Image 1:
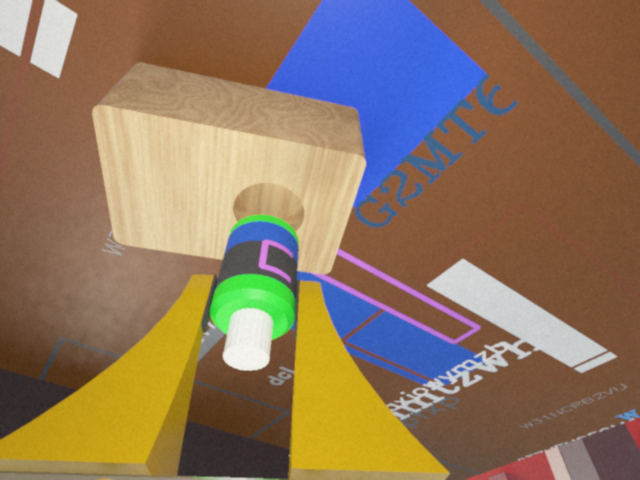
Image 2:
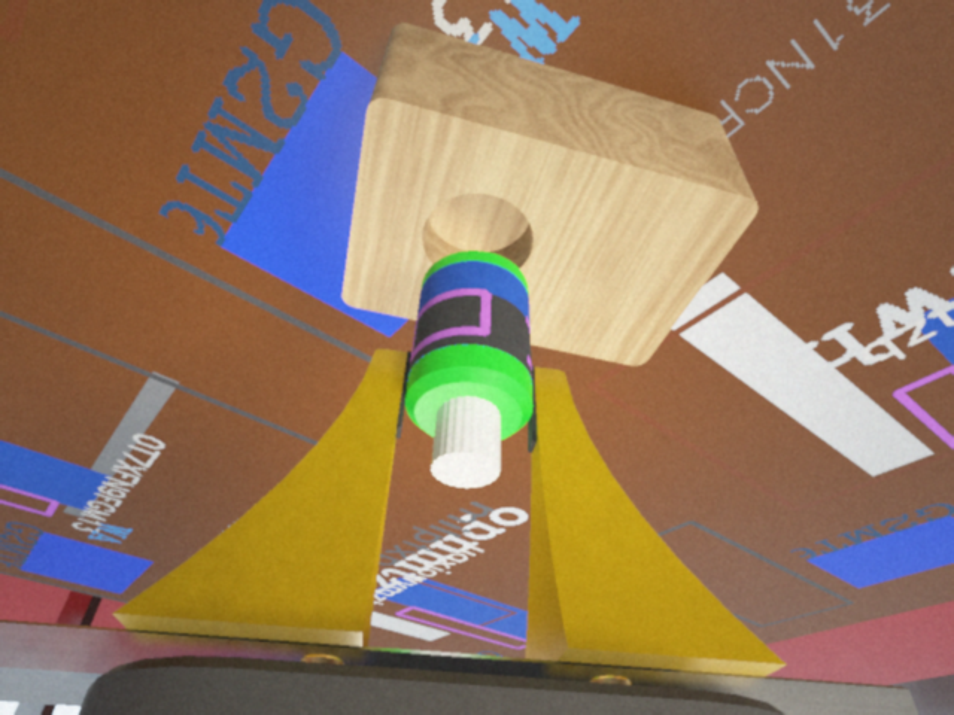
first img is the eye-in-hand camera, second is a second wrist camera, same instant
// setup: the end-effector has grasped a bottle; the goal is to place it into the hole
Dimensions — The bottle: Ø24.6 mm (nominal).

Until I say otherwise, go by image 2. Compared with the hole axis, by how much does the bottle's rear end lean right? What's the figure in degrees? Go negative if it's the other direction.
0

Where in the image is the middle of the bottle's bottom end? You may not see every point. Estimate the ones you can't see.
x=475, y=287

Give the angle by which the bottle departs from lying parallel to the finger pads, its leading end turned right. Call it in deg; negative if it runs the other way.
0

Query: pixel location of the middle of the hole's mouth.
x=477, y=241

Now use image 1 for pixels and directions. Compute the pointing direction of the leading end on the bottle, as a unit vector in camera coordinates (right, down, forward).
[0.00, -0.68, 0.73]

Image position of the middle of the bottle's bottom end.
x=264, y=238

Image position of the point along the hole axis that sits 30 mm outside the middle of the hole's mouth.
x=260, y=268

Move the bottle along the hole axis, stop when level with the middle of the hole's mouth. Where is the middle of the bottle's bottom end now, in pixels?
x=268, y=211

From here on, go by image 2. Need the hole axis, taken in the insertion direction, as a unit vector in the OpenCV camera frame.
[0.03, -0.76, 0.65]

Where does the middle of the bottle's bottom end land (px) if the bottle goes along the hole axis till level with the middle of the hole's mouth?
x=477, y=244

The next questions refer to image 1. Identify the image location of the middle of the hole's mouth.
x=269, y=212

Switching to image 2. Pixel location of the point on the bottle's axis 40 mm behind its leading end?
x=467, y=431

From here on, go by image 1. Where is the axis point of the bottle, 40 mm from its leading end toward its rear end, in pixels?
x=250, y=331

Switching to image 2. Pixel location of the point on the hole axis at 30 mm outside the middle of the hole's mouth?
x=473, y=329

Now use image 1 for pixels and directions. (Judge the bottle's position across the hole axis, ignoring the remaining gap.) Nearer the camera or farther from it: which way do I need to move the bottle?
Farther from it.
